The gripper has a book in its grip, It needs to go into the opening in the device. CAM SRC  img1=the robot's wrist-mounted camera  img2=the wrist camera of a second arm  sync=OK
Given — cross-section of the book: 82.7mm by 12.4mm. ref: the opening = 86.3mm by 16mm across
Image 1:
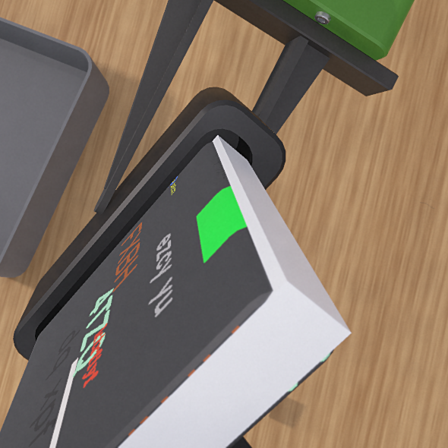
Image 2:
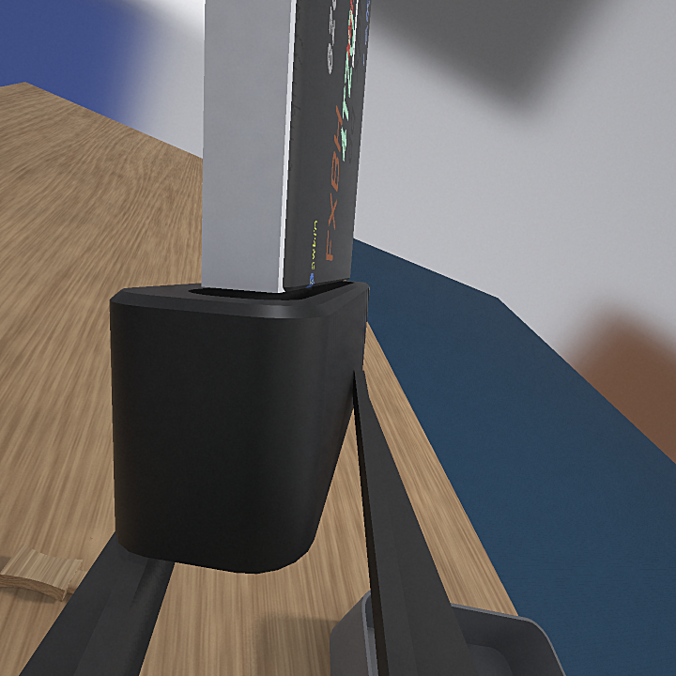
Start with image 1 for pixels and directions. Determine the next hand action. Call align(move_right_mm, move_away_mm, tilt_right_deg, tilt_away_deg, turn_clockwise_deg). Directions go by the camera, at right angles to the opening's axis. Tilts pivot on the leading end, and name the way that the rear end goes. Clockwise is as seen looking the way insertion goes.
align(0.8, -1.2, 0, 0, 0)
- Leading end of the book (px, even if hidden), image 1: (133, 258)
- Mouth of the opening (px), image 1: (137, 254)
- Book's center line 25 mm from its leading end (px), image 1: (128, 300)
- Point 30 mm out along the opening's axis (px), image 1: (131, 304)
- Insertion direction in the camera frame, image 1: [0.02, -0.33, 0.94]
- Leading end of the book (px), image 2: (306, 281)
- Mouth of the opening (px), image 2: (304, 284)
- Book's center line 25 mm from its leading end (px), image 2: (313, 166)
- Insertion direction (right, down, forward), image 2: [-0.07, 0.98, 0.18]
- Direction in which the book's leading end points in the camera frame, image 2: [-0.07, 0.98, 0.17]
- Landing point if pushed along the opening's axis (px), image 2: (306, 284)
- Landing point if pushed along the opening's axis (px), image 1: (133, 257)
